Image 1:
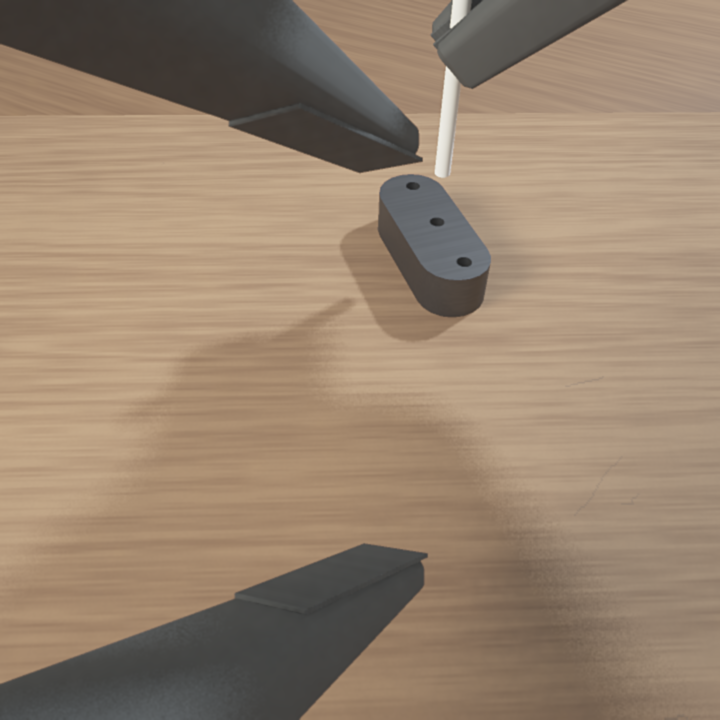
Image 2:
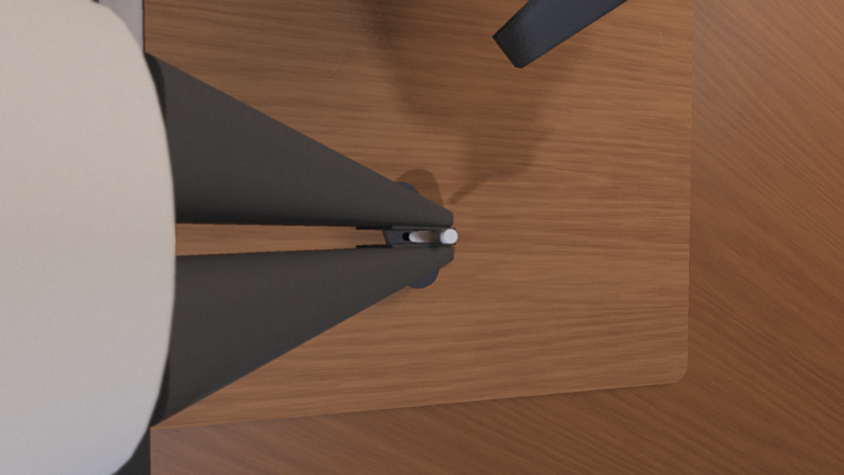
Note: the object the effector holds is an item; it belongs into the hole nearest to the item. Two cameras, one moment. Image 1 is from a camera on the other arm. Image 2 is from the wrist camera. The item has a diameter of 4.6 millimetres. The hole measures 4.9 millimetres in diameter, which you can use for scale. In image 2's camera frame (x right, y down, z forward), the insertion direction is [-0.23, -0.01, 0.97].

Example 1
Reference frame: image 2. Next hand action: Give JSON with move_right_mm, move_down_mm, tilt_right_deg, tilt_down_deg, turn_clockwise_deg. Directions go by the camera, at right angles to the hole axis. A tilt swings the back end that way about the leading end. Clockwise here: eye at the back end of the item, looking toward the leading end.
{"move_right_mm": 0.0, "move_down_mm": 0.0, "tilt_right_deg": 0, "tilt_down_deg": 0, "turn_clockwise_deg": 0}
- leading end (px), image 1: x=442, y=173
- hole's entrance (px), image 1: x=437, y=221
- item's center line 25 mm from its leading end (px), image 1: x=451, y=97
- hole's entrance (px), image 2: x=406, y=236
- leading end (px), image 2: x=414, y=236
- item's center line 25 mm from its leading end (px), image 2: x=426, y=236
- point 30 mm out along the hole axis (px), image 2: x=419, y=236
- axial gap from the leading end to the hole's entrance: 18.4 mm
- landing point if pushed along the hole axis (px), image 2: x=406, y=236
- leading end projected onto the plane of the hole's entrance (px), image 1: x=437, y=221
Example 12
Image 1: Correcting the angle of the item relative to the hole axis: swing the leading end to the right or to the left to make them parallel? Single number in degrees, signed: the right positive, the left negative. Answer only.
0.1
